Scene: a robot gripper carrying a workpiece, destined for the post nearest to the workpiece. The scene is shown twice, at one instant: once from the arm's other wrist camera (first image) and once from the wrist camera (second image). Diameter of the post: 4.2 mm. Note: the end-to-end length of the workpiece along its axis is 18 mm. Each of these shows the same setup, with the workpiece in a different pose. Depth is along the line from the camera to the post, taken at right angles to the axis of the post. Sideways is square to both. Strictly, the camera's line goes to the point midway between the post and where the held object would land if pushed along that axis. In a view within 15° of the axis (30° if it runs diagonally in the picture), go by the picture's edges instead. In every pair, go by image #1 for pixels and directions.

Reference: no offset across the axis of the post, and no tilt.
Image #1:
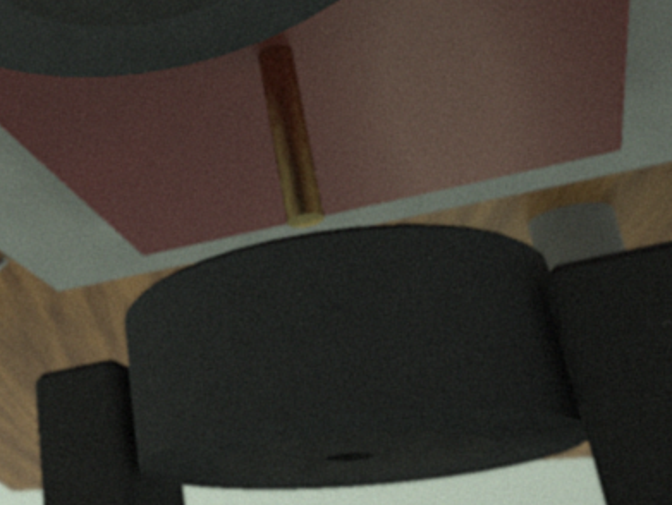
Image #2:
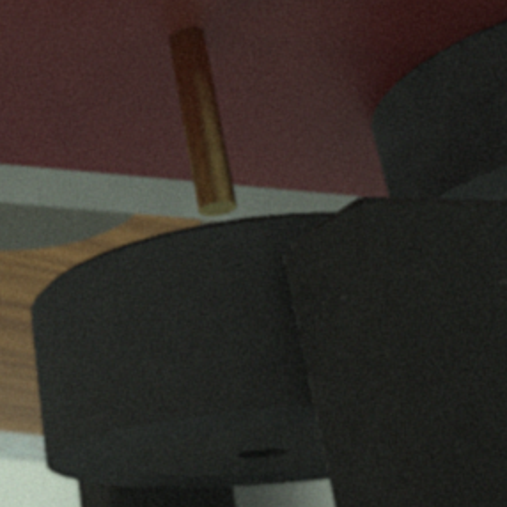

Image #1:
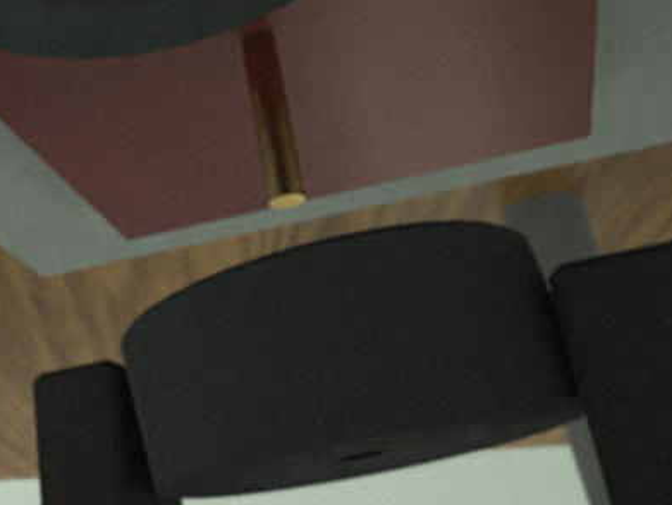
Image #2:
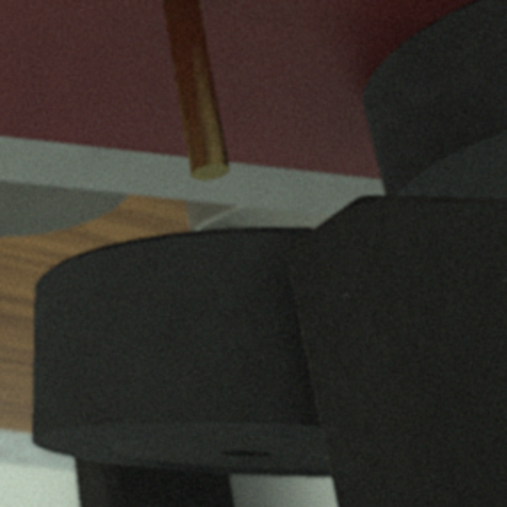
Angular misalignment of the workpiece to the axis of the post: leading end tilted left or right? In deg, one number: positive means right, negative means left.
-7
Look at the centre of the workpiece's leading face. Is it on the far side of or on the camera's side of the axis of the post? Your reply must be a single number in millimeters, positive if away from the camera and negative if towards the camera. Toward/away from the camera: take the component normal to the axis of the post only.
-2
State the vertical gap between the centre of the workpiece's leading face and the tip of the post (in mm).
14 mm

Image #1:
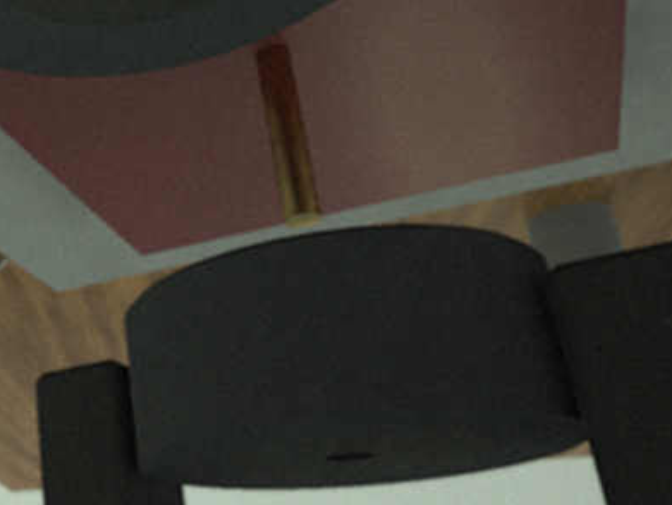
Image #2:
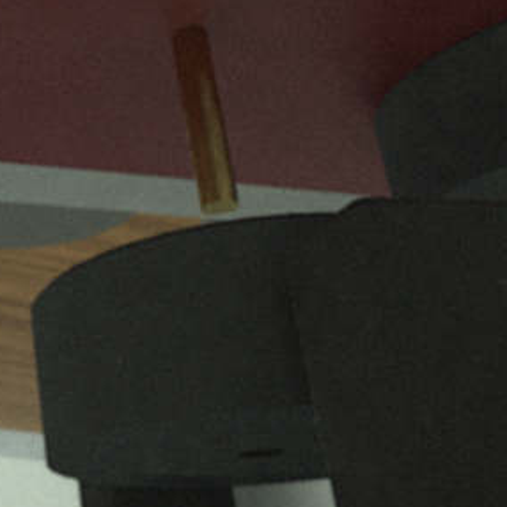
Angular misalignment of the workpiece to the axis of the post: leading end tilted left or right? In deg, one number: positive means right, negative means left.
0
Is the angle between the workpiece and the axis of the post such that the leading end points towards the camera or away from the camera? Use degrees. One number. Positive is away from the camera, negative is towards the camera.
0
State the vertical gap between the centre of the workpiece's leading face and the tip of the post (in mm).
10 mm

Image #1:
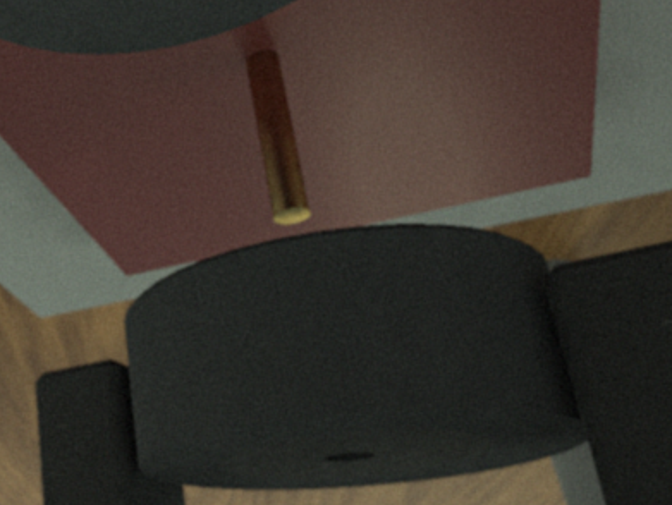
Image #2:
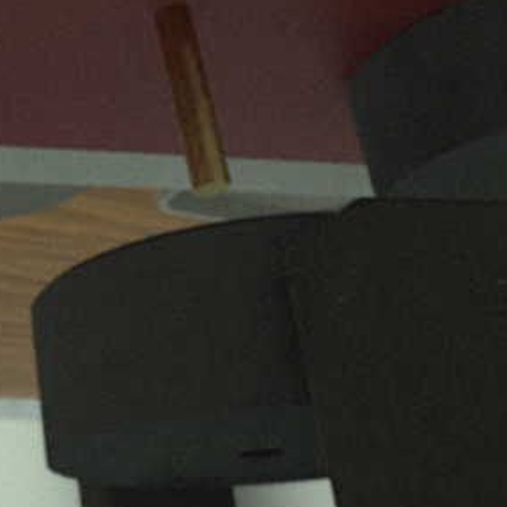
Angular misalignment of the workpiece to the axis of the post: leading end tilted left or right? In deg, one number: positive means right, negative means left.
1
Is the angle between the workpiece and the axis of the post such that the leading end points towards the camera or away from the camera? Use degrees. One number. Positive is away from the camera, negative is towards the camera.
-4
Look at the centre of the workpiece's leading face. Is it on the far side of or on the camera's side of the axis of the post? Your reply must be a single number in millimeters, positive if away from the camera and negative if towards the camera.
-1
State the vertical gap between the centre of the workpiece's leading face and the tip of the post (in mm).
12 mm

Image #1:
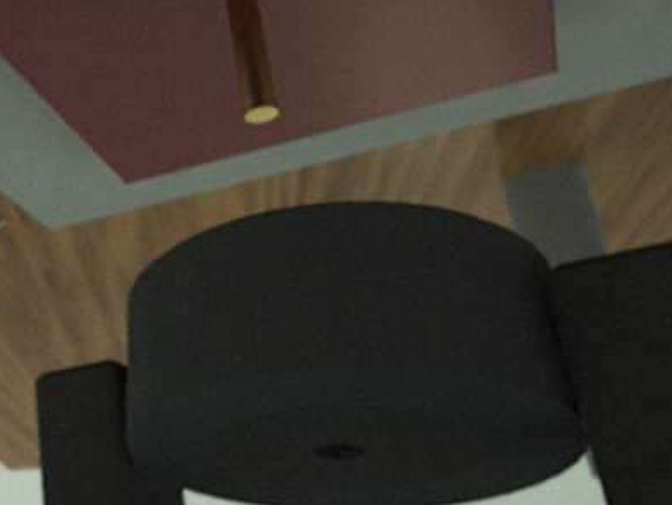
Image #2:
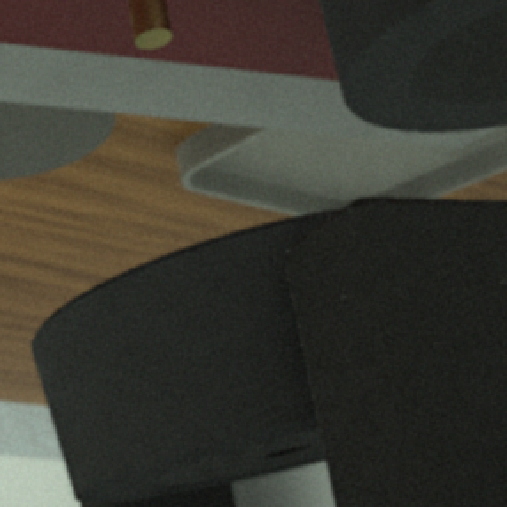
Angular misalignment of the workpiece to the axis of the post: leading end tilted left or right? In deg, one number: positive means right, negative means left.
4
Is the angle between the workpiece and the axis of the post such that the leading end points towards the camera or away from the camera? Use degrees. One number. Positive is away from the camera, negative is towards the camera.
9
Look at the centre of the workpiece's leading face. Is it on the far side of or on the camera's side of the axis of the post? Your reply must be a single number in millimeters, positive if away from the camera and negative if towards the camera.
-7
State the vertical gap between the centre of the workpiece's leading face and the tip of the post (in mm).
30 mm

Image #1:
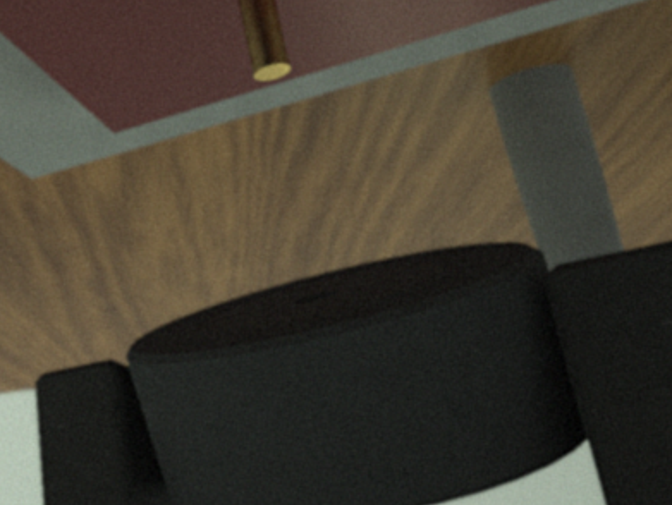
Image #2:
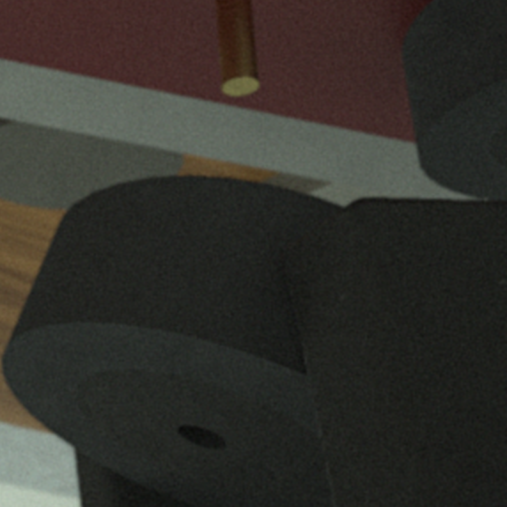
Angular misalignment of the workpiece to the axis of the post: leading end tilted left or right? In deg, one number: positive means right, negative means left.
-5
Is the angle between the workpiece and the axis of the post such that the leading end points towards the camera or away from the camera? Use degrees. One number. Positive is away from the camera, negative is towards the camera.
-20
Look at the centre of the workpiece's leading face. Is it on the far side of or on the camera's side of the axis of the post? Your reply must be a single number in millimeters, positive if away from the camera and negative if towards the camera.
2
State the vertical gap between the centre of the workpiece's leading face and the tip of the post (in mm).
28 mm
